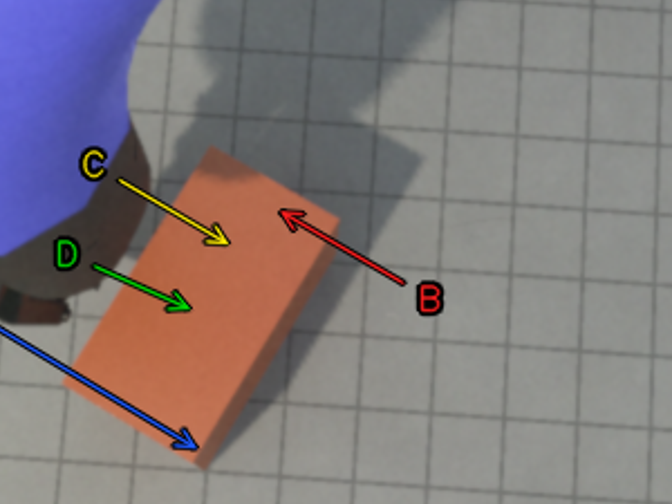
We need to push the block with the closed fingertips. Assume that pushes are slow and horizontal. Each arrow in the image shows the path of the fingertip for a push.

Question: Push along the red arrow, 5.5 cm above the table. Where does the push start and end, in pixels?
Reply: From (402, 282) to (282, 212)

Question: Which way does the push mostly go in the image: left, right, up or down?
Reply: left

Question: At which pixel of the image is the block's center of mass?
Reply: (207, 314)

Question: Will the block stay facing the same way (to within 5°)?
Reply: No
